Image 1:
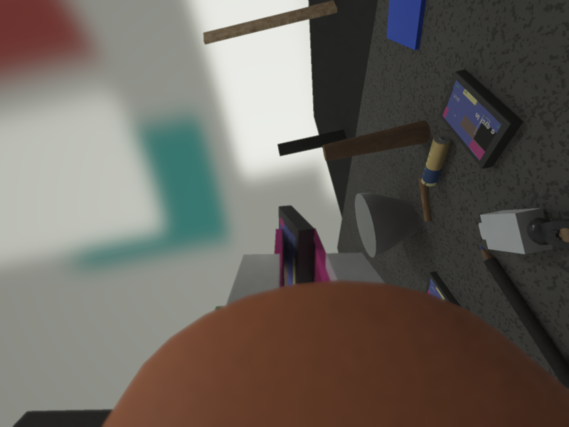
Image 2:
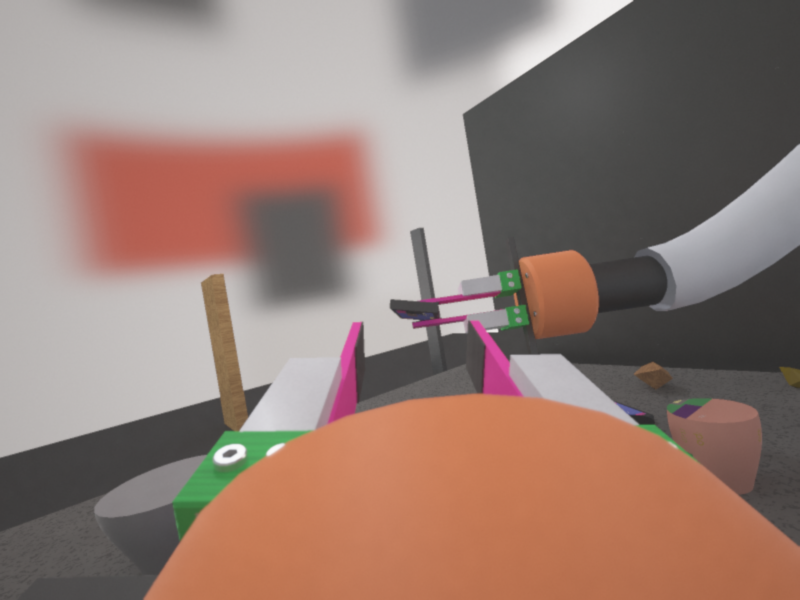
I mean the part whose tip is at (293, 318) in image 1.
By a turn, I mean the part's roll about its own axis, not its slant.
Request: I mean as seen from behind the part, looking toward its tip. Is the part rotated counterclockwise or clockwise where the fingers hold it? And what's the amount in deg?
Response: 14° counterclockwise

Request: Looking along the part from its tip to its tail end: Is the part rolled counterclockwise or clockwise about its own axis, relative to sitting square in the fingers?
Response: Clockwise

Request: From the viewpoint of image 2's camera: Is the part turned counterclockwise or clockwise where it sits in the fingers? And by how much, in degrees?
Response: 14° clockwise

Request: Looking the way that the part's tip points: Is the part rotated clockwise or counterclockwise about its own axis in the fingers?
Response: Counterclockwise
